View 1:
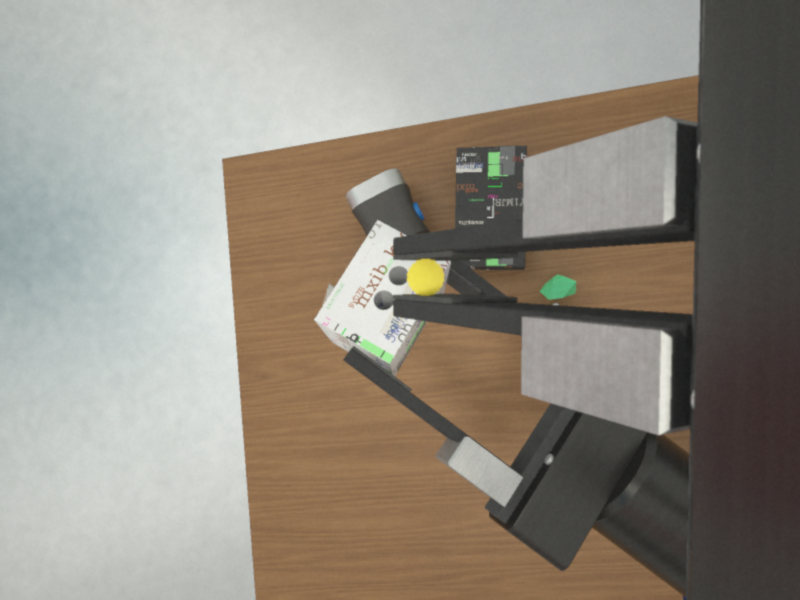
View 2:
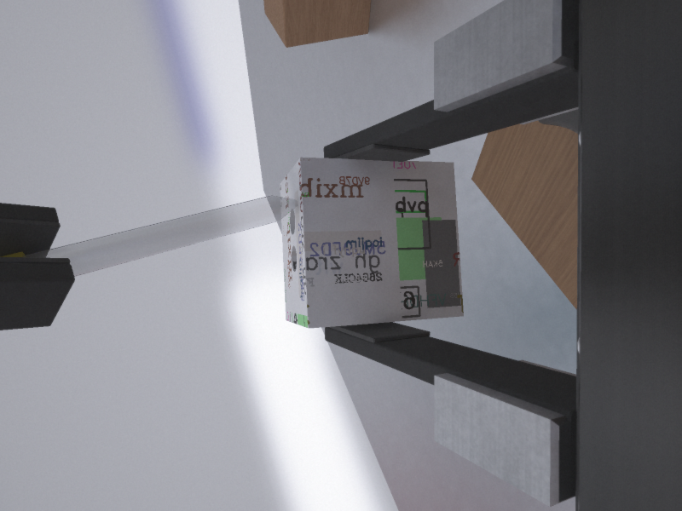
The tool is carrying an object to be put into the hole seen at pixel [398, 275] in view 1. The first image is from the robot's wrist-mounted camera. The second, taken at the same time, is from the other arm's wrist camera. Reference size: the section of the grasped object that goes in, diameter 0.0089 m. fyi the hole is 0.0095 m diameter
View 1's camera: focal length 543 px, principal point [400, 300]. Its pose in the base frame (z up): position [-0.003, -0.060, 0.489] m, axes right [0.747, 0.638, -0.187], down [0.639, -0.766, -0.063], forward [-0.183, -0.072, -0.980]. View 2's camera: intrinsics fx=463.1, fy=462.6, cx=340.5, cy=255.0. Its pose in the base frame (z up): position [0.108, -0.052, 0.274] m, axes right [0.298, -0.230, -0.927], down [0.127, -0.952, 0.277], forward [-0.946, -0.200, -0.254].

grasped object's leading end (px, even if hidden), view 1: [423, 277]
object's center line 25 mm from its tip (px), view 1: [424, 277]
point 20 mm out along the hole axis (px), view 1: [397, 261]
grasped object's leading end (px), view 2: [296, 202]
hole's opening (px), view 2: [292, 221]
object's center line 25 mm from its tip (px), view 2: [225, 221]
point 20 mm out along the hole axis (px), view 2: [235, 222]
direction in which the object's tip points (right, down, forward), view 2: [0.86, -0.28, 0.42]
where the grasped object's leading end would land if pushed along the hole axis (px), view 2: [297, 202]
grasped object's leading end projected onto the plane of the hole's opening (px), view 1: [423, 277]
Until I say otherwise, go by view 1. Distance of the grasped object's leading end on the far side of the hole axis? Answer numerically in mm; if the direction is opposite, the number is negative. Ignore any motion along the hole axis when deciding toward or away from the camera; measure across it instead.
-1.0
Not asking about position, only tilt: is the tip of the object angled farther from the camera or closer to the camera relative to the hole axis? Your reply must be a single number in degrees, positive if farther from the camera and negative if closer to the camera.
17
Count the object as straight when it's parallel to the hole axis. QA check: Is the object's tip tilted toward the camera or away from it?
The tip is tilted 17° away from the camera.
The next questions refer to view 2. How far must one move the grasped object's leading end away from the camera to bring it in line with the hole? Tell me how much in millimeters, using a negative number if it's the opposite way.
9.6
